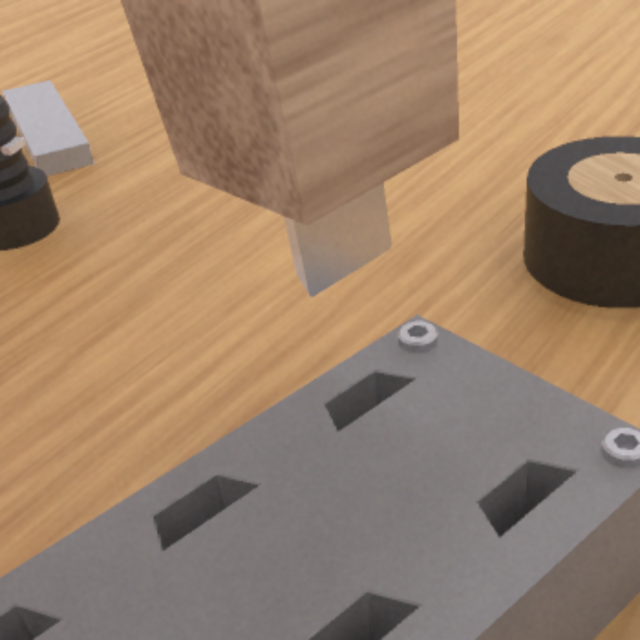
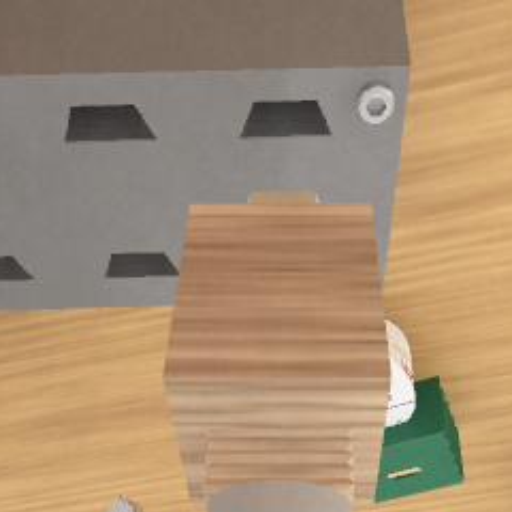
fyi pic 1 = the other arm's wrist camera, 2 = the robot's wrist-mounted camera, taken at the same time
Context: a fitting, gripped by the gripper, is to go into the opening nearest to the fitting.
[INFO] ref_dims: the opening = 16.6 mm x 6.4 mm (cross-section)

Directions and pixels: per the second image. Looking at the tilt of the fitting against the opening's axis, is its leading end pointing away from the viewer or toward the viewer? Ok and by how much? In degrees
4 degrees away

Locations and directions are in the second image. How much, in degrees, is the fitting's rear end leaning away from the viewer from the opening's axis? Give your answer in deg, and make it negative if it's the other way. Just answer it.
-4

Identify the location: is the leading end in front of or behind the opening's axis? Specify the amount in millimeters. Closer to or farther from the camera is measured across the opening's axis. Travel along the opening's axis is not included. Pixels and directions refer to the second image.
2 mm in front

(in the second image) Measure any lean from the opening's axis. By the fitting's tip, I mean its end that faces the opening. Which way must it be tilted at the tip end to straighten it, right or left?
left

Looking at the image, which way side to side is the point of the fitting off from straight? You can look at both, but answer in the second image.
Right
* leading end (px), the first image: (338, 267)
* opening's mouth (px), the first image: (363, 395)
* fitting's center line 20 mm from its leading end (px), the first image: (313, 128)
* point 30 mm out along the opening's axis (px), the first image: (346, 221)
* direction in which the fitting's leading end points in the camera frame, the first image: [0.13, 0.75, 0.65]
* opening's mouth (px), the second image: (285, 120)
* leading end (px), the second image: (283, 206)
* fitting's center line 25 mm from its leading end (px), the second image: (282, 318)
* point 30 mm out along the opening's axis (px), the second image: (290, 247)
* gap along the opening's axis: 23 mm
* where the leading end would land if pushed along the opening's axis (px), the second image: (279, 111)
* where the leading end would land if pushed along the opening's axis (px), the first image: (352, 393)
